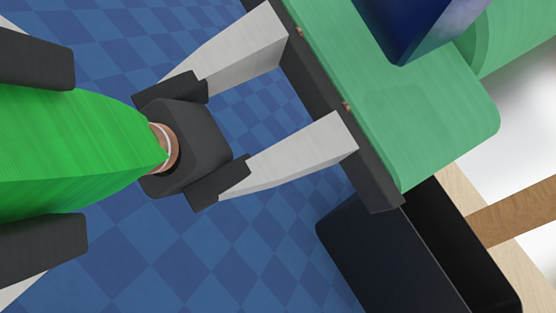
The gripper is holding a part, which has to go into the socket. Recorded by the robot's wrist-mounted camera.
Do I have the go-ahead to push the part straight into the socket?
No. Tilt the part's rear end 8° away from the viewer, pivoting on its tip. Shift the part 1.7 mm toward the bottom of the picture and 0.7 mm away from the viewer. Then push it straight in.
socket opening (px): [160, 152]
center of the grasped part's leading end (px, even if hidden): [156, 147]
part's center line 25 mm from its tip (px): [107, 150]
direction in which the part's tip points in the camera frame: [0.18, -0.05, 0.98]
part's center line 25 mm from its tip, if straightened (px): [95, 151]
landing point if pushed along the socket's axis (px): [161, 147]
